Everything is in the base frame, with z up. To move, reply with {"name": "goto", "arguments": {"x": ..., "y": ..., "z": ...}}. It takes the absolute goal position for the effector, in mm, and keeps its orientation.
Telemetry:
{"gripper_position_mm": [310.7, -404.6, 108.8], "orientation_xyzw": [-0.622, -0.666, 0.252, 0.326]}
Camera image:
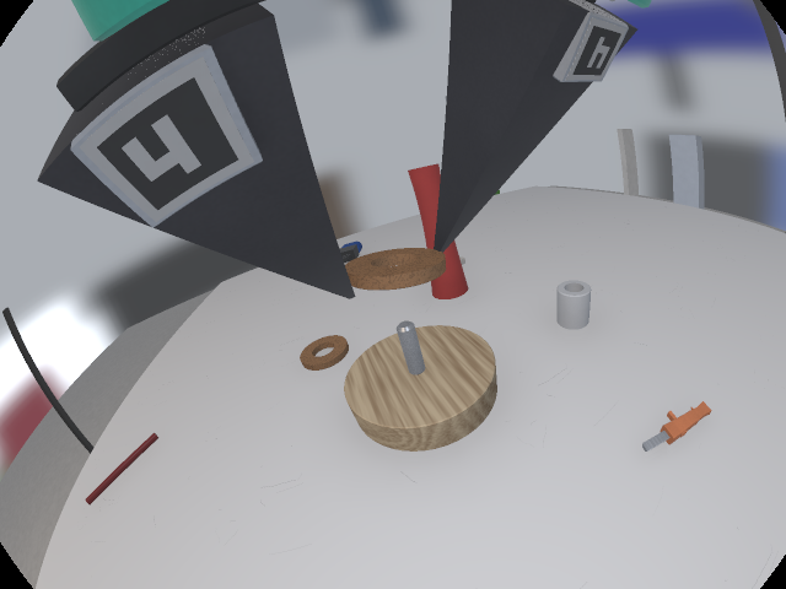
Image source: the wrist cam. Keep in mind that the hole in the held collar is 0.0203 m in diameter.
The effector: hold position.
{"name": "goto", "arguments": {"x": 310.7, "y": -404.6, "z": 108.8}}
